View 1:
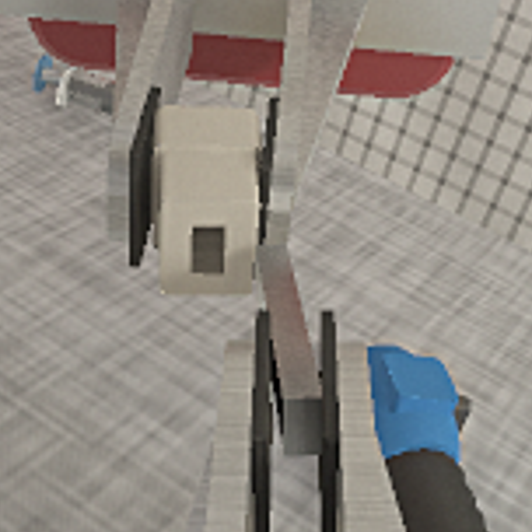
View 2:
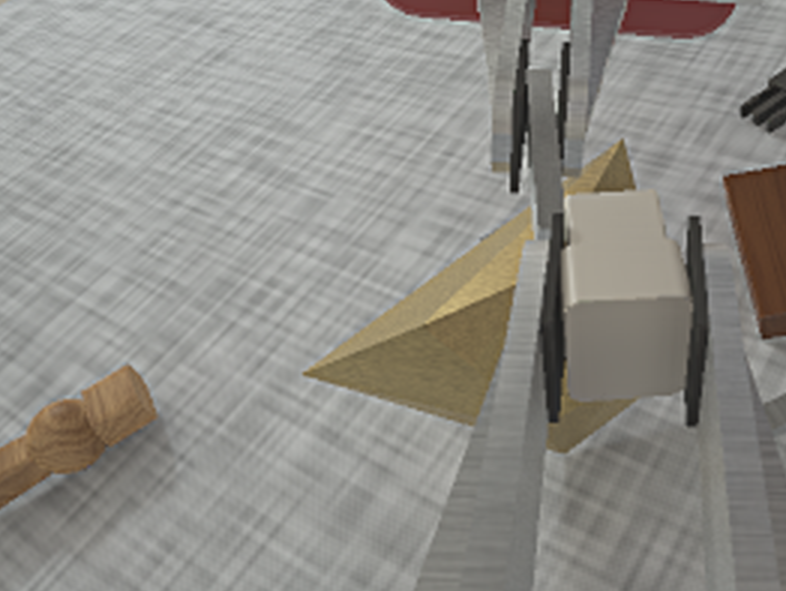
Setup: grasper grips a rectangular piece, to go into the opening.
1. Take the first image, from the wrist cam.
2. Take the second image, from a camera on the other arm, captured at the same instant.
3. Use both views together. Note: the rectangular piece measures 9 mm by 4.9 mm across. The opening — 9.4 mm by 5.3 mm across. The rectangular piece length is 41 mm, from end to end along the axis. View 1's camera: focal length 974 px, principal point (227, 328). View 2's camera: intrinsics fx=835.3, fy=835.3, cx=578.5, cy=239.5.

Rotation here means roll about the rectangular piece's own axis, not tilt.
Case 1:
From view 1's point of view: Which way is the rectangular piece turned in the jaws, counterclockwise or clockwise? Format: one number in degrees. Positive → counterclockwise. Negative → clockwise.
+1
